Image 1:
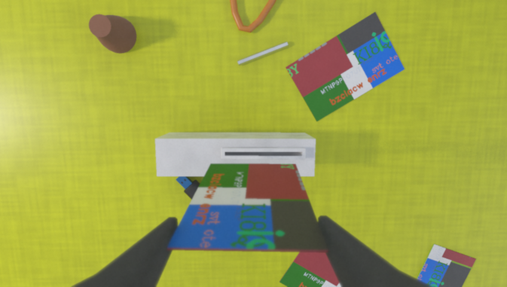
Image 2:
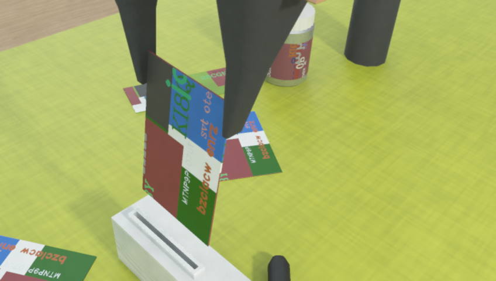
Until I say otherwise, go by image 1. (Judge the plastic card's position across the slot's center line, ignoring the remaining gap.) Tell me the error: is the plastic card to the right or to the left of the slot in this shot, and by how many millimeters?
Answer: To the left, 8 millimeters
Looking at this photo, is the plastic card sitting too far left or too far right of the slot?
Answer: It's sitting too far left.
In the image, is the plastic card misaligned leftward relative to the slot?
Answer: Yes
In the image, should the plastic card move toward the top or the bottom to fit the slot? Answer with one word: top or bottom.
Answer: top
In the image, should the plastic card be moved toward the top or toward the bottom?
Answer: Top
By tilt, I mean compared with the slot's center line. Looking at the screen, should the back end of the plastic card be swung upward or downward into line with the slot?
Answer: upward
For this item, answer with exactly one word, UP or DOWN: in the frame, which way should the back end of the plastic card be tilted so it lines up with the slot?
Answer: UP
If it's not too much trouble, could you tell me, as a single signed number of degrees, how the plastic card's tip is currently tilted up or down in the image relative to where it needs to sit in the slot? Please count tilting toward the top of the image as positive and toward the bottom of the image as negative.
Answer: +6.2°
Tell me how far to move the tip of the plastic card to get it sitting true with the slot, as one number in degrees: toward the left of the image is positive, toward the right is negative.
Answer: 2.6°
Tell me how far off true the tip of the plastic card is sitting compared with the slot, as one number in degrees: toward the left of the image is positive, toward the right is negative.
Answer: -2.6°
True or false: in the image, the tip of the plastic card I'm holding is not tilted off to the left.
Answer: True
